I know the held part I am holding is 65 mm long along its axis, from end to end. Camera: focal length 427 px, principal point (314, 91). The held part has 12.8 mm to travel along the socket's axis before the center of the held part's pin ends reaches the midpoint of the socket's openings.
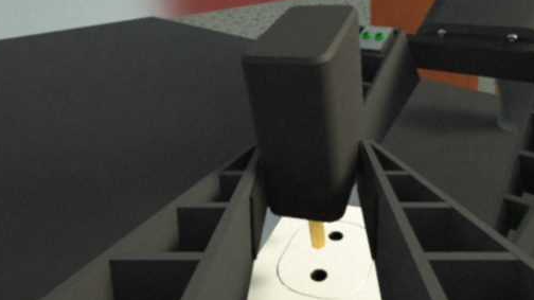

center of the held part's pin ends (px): (326, 221)
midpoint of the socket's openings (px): (327, 254)
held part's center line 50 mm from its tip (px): (310, 80)
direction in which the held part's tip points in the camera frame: [0.10, 0.88, 0.47]
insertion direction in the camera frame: [0.04, 0.94, 0.34]

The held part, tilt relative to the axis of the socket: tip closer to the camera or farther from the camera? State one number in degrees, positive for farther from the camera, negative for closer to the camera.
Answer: 8

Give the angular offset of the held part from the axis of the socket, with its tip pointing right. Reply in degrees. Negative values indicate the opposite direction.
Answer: 3

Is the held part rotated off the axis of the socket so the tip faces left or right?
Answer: right

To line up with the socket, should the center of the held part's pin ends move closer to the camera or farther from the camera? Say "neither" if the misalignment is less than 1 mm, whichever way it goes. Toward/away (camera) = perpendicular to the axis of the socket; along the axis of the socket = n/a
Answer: neither

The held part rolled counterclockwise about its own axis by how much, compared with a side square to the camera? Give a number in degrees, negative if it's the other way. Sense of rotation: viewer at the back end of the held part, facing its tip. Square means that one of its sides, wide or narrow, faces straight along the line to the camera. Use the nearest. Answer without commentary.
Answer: -19

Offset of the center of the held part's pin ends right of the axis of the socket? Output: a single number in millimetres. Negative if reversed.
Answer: 0.0

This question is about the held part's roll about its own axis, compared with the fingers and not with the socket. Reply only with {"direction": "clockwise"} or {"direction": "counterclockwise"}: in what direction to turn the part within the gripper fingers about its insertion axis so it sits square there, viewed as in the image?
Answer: {"direction": "counterclockwise"}

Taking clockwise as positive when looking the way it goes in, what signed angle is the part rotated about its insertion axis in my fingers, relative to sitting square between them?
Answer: 16°
